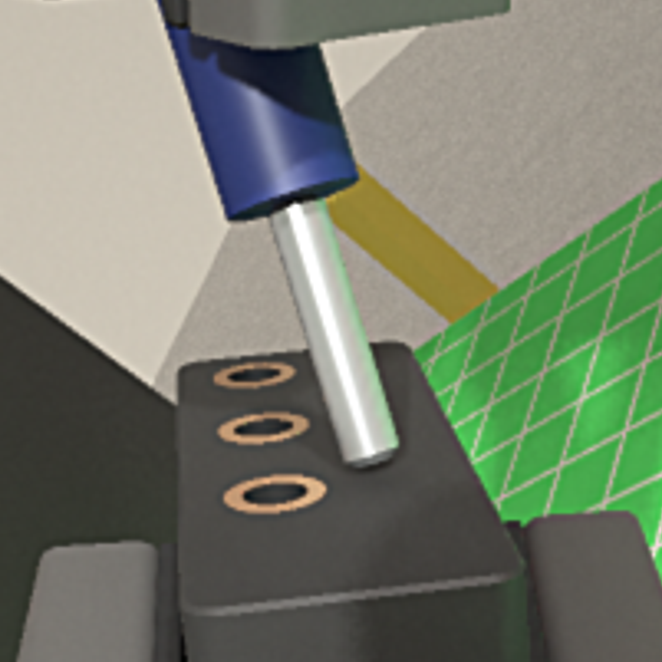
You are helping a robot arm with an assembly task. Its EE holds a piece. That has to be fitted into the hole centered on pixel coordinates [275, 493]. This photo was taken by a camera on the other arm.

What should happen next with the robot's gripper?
Swing the piece's rear end 12° right and 17° to the near side, pivoting on its tip. Move the piece 7.0 mm left and 2.7 mm to the near side. Then guide it straight in.
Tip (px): (374, 462)
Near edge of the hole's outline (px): (275, 505)
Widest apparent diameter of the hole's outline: 67 px
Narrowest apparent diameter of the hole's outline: 23 px
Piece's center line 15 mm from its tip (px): (307, 245)
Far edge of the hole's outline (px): (274, 482)
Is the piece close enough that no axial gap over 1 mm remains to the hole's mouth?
Yes
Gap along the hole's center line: 0.6 mm
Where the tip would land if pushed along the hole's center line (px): (375, 471)
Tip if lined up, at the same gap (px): (274, 484)
